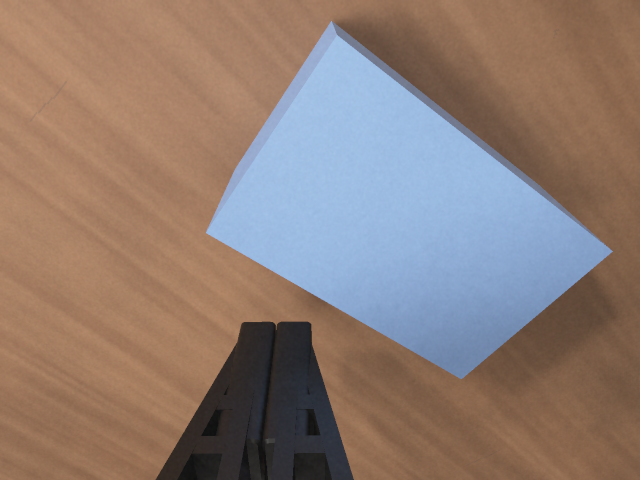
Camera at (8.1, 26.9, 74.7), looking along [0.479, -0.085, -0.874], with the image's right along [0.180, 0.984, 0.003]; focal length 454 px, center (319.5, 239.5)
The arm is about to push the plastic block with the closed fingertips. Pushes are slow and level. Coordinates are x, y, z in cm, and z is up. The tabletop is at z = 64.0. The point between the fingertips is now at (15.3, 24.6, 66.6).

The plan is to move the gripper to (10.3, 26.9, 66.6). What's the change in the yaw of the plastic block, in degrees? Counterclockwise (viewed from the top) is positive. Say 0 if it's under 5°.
-48

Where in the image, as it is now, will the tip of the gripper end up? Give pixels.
(342, 121)

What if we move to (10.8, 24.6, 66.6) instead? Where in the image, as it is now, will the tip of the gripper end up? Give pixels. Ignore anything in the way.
(225, 172)

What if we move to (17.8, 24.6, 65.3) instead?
(300, 382)

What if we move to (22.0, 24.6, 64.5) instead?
(325, 448)

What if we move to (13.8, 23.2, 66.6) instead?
(203, 307)

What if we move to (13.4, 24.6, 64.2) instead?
(268, 230)
